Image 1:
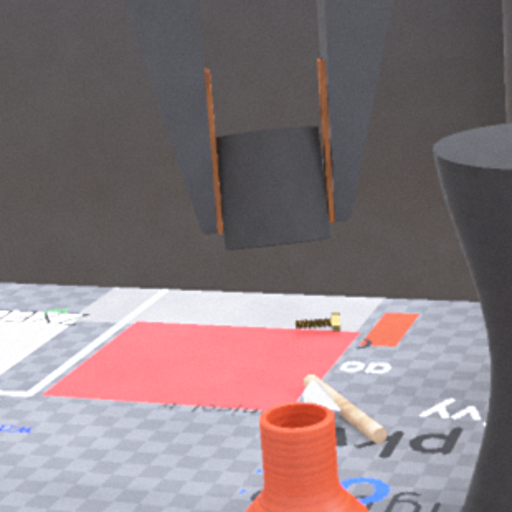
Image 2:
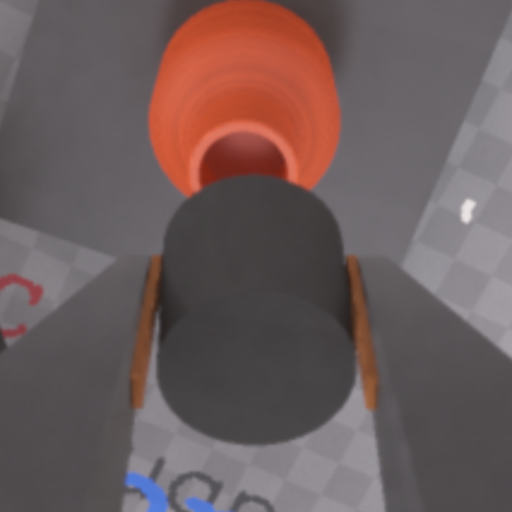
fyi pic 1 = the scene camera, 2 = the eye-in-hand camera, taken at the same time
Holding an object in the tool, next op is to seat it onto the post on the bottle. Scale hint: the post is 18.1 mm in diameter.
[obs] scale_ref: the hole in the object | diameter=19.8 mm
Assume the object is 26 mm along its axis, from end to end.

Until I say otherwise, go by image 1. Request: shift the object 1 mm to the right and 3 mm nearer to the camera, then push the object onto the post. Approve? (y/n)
No. That move goes the wrong way. Tilt the object's back end 2° to the right and 14° nearer to the camera, pivoting on its leading end. Move the object 1 mm to the right and 3 mm further from the camera. Then guide it straight on.
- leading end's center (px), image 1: (278, 244)
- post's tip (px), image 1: (296, 415)
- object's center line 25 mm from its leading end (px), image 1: (265, 135)
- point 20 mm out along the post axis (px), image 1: (290, 337)
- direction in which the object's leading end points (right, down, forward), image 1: [0.11, 0.99, 0.04]
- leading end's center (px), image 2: (253, 249)
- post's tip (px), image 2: (243, 175)
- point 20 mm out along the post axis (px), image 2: (242, 214)
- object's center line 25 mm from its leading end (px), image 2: (256, 369)
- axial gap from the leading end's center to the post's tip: 44 mm
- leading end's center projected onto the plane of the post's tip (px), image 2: (253, 155)
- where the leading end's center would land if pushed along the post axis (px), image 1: (291, 421)
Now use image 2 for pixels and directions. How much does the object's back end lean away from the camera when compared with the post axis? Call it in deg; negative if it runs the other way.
15
